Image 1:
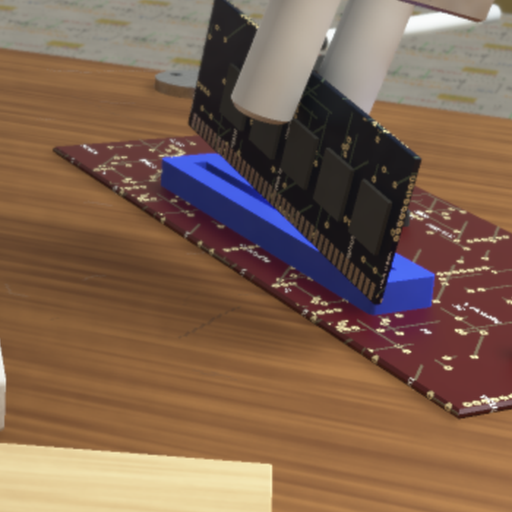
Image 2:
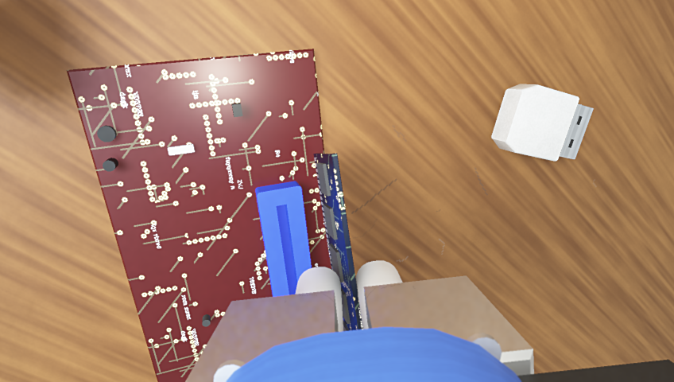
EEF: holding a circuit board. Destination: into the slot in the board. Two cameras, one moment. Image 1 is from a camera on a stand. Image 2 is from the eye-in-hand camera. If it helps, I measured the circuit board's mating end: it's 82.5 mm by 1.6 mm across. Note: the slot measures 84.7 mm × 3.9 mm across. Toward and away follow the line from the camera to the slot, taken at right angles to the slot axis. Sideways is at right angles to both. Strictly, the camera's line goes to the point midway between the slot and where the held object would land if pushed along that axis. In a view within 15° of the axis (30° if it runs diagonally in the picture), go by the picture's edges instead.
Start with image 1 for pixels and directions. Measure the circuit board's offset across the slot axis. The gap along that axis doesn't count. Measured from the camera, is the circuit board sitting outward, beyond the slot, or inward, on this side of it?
Inward

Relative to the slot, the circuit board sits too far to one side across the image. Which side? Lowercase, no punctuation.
left

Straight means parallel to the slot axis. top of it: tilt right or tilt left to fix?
left

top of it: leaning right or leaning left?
right

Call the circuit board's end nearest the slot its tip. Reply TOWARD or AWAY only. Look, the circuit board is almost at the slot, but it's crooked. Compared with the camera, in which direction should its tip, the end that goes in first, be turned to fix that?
TOWARD
